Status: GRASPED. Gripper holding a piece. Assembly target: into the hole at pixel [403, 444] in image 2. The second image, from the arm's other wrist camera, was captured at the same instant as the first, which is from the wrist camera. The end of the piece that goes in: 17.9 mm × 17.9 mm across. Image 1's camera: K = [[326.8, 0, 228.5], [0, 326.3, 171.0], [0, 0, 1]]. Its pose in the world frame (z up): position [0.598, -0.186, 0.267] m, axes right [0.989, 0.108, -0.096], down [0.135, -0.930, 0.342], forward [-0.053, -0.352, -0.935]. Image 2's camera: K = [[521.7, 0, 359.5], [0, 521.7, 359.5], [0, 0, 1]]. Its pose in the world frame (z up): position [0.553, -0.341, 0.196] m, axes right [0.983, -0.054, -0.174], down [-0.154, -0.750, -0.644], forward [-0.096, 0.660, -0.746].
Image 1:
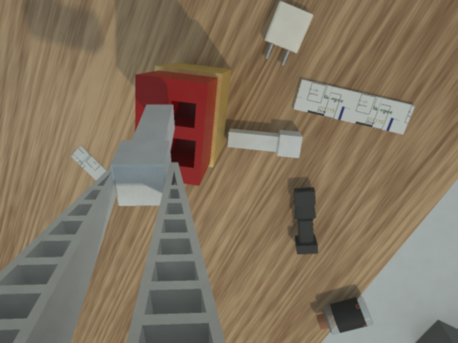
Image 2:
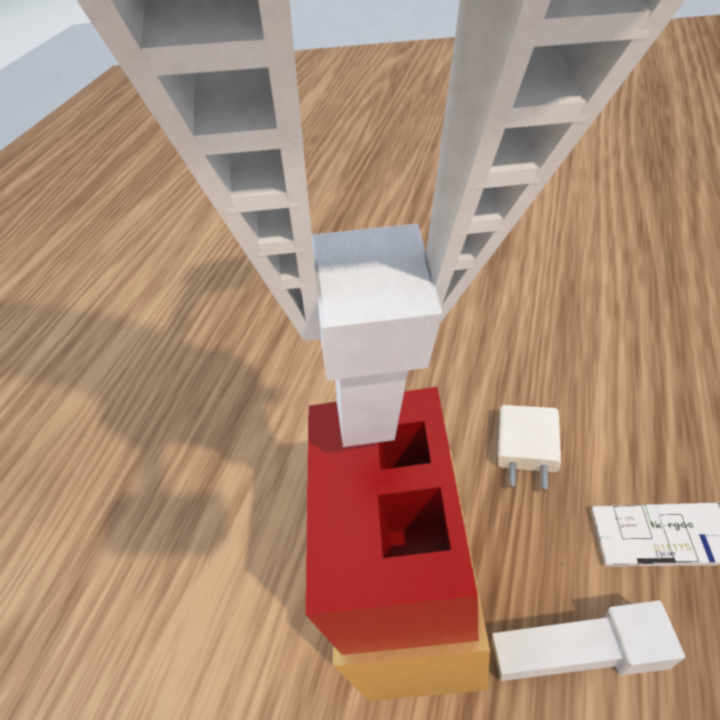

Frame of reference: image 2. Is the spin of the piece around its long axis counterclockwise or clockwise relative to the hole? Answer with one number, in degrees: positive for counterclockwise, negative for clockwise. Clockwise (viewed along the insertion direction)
4
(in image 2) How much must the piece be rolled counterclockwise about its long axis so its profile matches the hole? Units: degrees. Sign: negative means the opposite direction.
-4
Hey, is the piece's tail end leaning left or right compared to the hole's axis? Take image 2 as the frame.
right
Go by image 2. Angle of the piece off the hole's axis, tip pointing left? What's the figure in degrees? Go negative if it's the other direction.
8
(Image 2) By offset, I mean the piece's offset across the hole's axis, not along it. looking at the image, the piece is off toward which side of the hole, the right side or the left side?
the left side
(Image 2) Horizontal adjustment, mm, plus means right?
11.2 mm
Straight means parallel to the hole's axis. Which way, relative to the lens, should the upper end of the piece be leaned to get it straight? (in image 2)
Away from the lens
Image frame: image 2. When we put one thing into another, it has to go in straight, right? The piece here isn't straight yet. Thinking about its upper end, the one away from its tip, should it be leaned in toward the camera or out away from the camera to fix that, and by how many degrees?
Out away from the camera, 14 degrees.
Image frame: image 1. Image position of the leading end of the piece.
(160, 116)
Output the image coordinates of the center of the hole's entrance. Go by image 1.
(183, 114)
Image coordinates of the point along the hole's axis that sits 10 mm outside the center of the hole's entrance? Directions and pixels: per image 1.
(179, 117)
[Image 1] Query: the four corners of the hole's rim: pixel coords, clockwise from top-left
(171, 100), (196, 103), (194, 128), (170, 125)
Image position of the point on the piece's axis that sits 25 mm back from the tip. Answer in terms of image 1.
(156, 132)
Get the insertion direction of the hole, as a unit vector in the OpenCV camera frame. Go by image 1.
[0.10, -0.34, 0.93]
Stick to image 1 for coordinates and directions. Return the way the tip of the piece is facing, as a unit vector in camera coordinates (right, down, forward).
[-0.05, -0.55, 0.83]
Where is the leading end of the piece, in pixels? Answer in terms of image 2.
(365, 419)
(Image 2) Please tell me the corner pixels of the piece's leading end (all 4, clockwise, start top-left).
(336, 399), (385, 393), (394, 439), (343, 446)
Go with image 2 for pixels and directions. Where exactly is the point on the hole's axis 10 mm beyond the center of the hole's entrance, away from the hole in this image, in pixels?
(400, 430)
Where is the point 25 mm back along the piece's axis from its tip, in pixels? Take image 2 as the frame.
(366, 388)
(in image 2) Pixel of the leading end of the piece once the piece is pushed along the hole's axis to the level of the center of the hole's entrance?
(373, 447)
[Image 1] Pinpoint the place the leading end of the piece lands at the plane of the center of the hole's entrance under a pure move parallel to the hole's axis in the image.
(168, 112)
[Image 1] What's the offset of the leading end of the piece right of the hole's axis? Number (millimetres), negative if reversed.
-11.2
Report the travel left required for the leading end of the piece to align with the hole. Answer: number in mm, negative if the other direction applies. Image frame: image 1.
-11.2
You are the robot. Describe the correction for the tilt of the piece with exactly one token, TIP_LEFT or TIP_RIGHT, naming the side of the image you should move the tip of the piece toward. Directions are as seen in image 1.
TIP_RIGHT
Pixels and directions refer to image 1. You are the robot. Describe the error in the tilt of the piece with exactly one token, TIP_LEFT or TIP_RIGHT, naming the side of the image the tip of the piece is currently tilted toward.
TIP_LEFT
